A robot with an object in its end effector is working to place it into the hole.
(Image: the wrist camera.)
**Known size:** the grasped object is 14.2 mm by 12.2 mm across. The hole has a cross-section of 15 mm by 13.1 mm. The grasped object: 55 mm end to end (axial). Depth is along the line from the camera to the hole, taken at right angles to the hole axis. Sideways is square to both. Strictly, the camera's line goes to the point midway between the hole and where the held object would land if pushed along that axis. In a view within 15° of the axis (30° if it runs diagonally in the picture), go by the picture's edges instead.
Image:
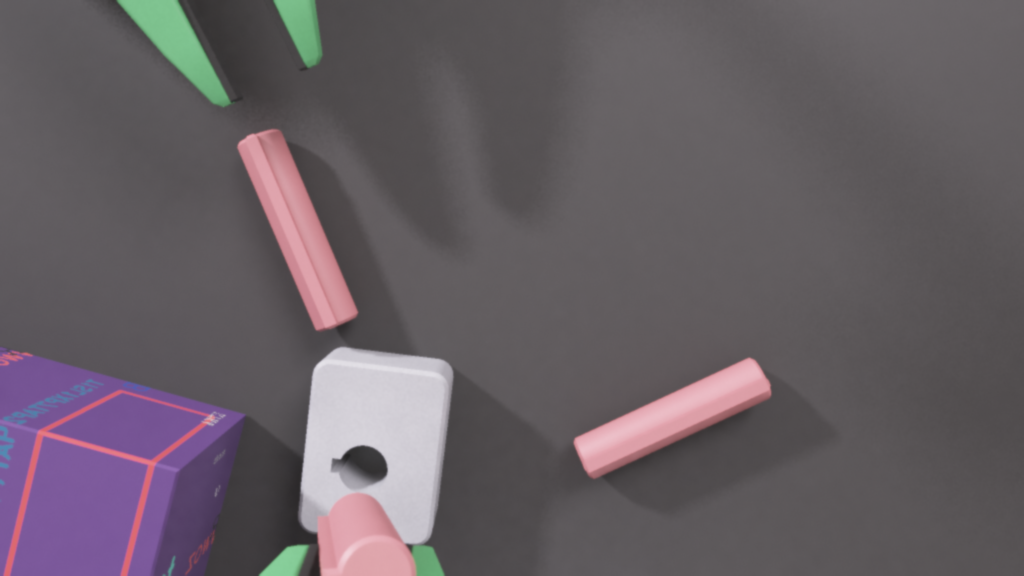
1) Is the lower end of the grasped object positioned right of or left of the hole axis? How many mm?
right, 4 mm
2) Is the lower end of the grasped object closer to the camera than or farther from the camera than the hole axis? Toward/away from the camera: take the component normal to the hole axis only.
closer
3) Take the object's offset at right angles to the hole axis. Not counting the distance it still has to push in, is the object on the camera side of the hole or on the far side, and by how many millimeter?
On the camera side, 6 mm.
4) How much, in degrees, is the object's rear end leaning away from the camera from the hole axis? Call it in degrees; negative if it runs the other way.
-17
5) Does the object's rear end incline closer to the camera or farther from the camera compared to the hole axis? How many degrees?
closer, 17 deg
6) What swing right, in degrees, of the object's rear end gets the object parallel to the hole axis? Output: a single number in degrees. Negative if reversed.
-6
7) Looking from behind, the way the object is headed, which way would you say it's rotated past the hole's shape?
Counterclockwise.
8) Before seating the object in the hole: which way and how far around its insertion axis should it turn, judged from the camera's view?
clockwise 7°
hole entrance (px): [363, 469]
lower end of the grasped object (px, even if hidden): [356, 521]
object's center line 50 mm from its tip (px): [374, 570]
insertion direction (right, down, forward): [0.00, -0.10, 0.99]
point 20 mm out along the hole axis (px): [349, 495]
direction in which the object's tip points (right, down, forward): [-0.23, 0.10, 0.97]
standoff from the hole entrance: 45 mm
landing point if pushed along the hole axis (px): [386, 457]
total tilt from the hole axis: 18 deg
